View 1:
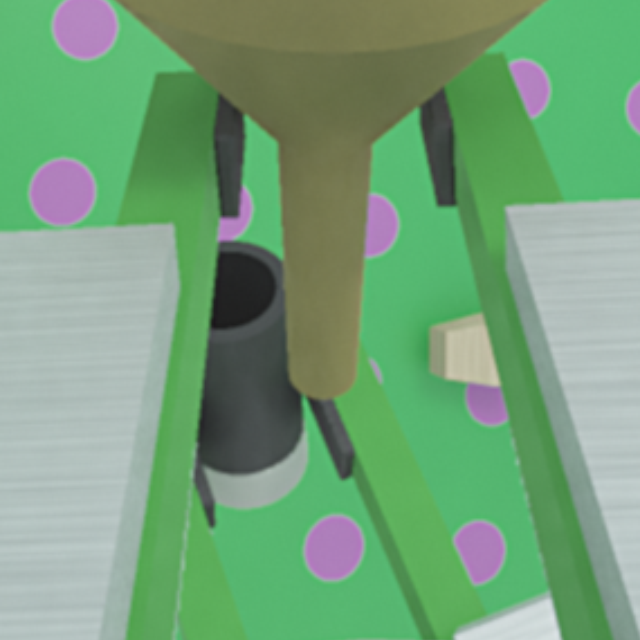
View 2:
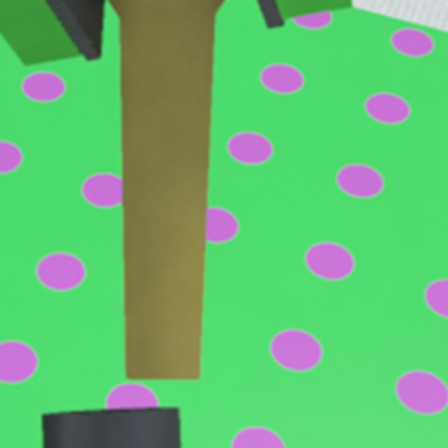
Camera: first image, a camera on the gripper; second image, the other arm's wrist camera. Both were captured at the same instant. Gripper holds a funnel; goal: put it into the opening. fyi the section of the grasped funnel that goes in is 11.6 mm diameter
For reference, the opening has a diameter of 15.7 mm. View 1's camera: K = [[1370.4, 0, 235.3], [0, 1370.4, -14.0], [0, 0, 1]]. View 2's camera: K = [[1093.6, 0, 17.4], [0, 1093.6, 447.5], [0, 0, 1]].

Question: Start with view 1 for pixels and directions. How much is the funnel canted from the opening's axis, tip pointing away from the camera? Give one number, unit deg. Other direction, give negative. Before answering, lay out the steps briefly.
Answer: If it were straight, the funnel would be seen about 39° from end-on
It's seen about 39° from end-on
Its back end leans 39 - 39 = 0°
So: 0

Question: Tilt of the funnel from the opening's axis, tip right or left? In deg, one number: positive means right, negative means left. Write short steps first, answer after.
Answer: Tip at (322, 371)
50 mm back along its center line: (325, 89)
If it were straight, that would be at (300, 89)
The difference has a component of 24.5 px right
At about 8.66 px/mm, that's 24.5 / 8.66 = 2.8 mm
Its back end leans asin(2.8 / 50) = 3° that way, so its tip points left
So: -3

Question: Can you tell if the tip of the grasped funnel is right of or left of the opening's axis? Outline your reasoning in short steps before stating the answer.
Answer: Tip at (322, 371), opening at (225, 289)
Gap along the axis ≈ 4.4 mm
Pushed straight in, it lands at (324, 392)
Its miss has a component of 87.6 px right
Scale that way ≈ 6.91 px/mm
Offset = 87.6 / 6.91 = 12.7 mm
So: right

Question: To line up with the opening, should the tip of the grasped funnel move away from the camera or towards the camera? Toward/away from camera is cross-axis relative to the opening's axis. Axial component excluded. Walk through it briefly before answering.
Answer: View 1: tip at (322, 371), opening at (225, 289)
View 2: tip at (162, 379), opening at (110, 410)
Let g be the gap along the axis, d the offset away from view 1's camera, and s the offset to the right in view 1
s ≈ 12.7 mm
In view 1 it looks -12.7 mm out along the axis: 0.68 g + 0.73 d - 0.03 s = -12.7
In view 2 it looks 3.6 mm out along the axis: 1.0 g + 0.03 d - 0.01 s = 3.6
Solving: g = 4.4 mm, d = -20.9 mm
So: away

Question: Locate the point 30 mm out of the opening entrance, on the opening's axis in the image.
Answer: (205, 140)

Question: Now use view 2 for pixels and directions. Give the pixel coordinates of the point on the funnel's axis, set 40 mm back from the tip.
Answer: (166, 47)

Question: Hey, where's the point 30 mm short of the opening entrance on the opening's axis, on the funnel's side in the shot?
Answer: (101, 203)

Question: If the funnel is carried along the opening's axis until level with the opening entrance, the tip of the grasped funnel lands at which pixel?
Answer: (163, 414)
